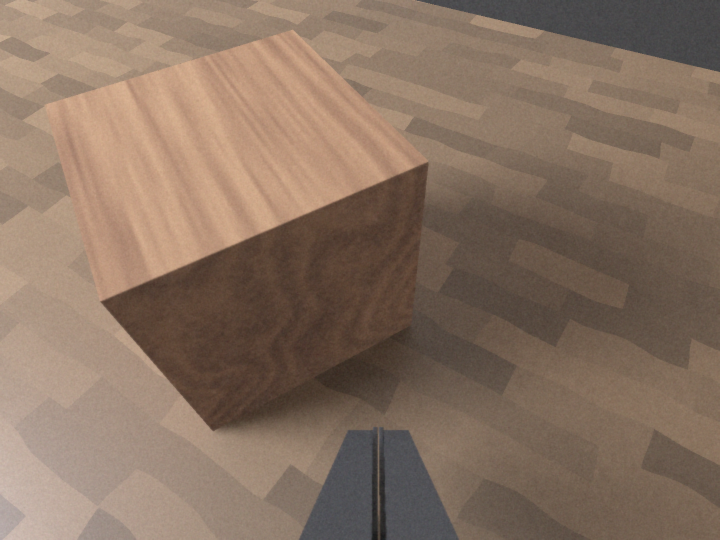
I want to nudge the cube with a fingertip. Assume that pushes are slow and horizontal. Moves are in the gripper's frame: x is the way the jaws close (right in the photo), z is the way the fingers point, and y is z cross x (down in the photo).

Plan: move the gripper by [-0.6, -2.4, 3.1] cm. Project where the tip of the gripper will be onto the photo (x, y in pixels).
[353, 283]

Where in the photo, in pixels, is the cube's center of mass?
[252, 229]

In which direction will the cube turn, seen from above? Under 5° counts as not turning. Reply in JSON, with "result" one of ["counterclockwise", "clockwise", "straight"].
{"result": "counterclockwise"}
